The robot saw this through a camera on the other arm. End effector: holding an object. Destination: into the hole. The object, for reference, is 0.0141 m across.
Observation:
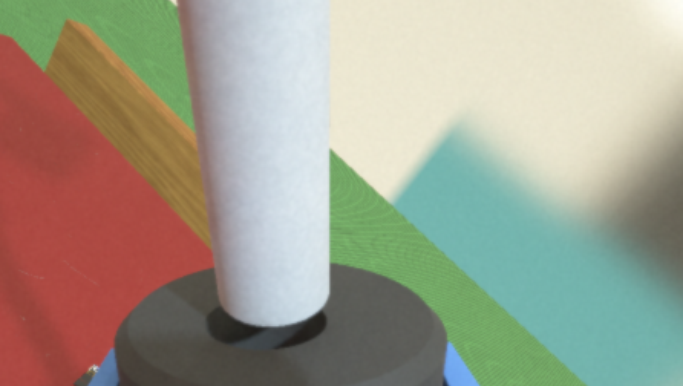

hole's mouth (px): [265, 320]
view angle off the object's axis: 52.9°
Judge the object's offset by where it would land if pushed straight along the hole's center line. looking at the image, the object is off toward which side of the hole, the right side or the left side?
the right side
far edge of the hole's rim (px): [265, 295]
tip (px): [273, 290]
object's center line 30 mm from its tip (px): [256, 39]
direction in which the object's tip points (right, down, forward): [0.05, 0.74, 0.68]
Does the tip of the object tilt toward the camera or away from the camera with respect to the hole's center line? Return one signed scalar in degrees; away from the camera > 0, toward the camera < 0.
13.8
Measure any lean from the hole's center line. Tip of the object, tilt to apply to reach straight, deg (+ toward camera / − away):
13.8°
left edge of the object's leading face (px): [219, 293]
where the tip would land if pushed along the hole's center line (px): [274, 324]
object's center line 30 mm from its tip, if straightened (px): [268, 26]
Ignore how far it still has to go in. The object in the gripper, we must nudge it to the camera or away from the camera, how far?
Away from the camera, 1.4 mm.
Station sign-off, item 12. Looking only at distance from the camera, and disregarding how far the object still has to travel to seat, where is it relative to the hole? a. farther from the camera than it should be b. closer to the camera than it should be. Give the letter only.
b
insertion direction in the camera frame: [0.01, 0.88, 0.48]
